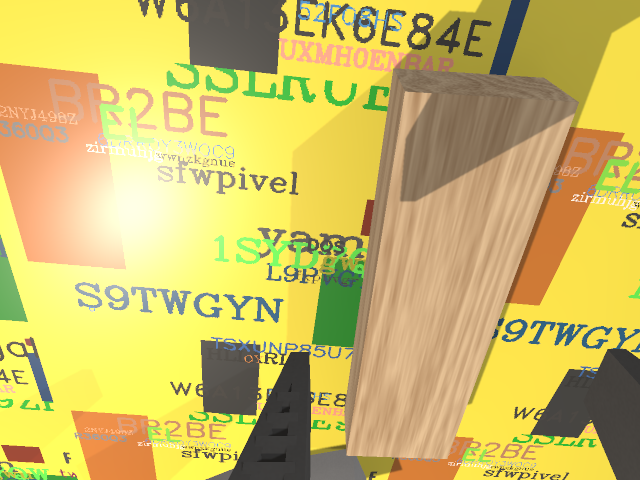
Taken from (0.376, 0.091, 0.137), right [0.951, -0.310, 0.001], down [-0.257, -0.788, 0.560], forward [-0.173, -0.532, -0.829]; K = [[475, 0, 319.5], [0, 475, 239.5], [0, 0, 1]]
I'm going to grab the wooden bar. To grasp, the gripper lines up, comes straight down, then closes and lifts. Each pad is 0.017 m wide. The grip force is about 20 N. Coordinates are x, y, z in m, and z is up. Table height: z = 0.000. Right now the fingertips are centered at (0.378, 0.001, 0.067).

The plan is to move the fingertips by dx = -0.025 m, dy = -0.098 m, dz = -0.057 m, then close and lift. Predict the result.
It's held firmly, and lifts cleanly.
